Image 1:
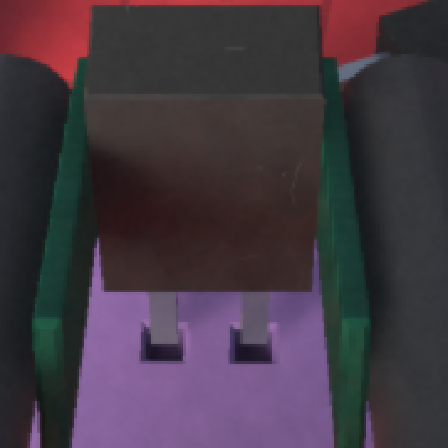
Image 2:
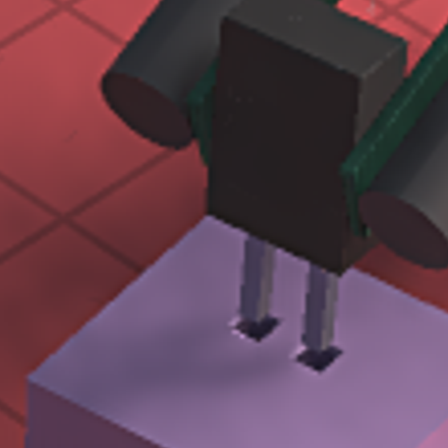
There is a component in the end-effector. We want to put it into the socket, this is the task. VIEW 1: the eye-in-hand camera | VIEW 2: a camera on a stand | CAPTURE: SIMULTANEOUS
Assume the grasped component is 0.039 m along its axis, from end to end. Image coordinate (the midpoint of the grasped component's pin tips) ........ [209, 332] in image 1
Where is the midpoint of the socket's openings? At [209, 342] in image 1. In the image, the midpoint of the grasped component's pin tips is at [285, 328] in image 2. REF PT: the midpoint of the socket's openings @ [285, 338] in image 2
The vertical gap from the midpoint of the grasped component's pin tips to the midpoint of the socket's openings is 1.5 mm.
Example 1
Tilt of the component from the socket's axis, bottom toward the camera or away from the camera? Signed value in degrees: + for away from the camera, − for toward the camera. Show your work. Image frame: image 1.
Bottom at [209, 332]
30 mm back along its center line: [206, 126]
If it were straight, that would be at [207, 107]
The difference has a component of 18.4 px toward the camera
At about 9.81 px/mm, that's 18.4 / 9.81 = 1.9 mm
Its upper end leans asin(1.9 / 30) = 4° that way, so its bottom points away from the camera
Answer: 4
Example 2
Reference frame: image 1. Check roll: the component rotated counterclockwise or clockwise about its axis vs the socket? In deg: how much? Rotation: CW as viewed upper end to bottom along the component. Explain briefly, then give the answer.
Across its bottom, its midline runs from [151, 332] to [267, 332]
Matched to the socket, that would run from [151, 331] to [267, 332]
So it's rolled about 1° counterclockwise
Answer: Counterclockwise, 1°
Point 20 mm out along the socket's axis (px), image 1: [208, 202]
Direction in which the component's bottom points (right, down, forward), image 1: [0.00, 0.70, 0.72]
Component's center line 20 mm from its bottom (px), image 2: [300, 177]
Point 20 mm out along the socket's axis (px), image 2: [293, 194]
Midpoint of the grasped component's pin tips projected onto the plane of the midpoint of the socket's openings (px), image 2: [284, 339]
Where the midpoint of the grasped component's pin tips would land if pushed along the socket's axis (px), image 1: [209, 341]
